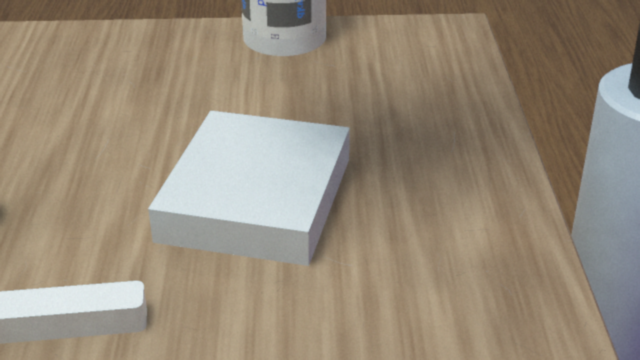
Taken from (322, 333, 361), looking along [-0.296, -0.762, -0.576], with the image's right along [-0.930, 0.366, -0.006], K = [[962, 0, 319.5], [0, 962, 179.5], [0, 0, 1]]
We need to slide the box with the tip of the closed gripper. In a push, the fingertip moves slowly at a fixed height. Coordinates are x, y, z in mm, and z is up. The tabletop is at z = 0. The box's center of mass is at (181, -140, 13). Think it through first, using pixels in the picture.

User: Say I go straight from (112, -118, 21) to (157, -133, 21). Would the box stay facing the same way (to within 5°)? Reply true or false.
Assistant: Center of mass: (255, 182)
Path: (370, 166) to (295, 168)
Looking along the push, its line passes 1 mm right of the center of mass.
That leaves almost no lever to turn it.
Answer: true
